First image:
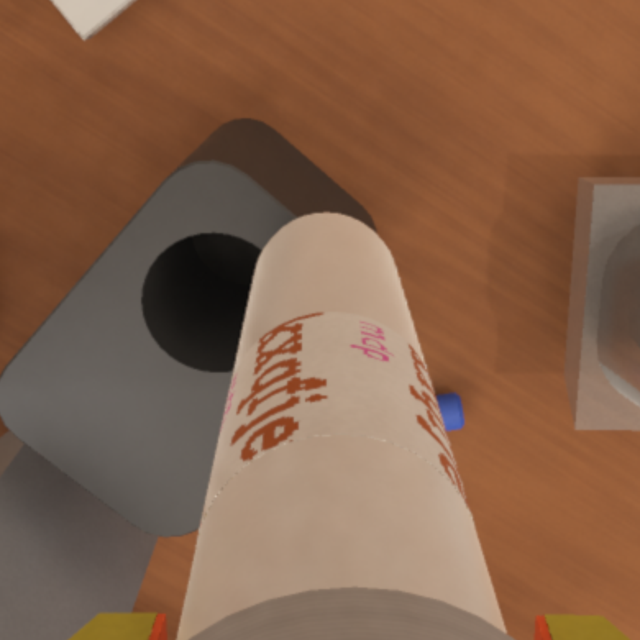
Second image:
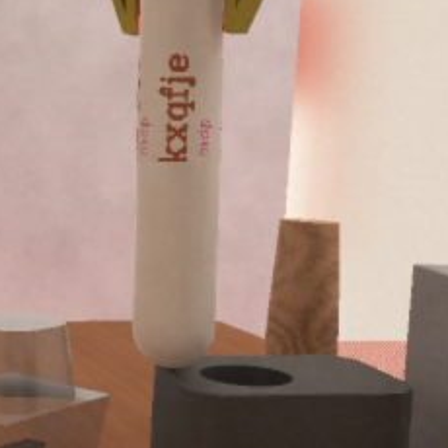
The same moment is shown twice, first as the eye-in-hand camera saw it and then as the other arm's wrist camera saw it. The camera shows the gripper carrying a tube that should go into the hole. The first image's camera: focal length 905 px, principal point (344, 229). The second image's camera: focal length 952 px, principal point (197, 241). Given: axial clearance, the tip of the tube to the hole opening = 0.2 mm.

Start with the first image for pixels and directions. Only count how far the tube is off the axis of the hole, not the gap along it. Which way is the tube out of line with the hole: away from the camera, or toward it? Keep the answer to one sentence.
It is out of line toward the camera.

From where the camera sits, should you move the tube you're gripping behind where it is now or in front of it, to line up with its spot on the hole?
Behind

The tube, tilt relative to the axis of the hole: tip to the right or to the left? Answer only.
left

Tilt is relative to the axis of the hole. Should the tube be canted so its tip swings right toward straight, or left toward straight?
Right

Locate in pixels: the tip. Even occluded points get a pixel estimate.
(325, 264)

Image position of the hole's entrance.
(215, 304)

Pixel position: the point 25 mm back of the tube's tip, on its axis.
(327, 319)

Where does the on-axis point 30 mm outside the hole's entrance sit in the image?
(180, 381)

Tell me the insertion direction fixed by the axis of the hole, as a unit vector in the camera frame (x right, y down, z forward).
[0.01, -0.25, 0.97]

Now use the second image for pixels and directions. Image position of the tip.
(172, 366)

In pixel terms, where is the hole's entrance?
(246, 375)

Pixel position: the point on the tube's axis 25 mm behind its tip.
(175, 269)

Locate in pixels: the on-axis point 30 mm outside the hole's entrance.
(254, 256)

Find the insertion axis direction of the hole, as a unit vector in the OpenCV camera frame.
[-0.06, 0.99, 0.08]

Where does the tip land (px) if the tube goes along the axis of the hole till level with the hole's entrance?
(172, 367)

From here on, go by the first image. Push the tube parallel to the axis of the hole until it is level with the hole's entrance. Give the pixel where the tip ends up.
(325, 263)
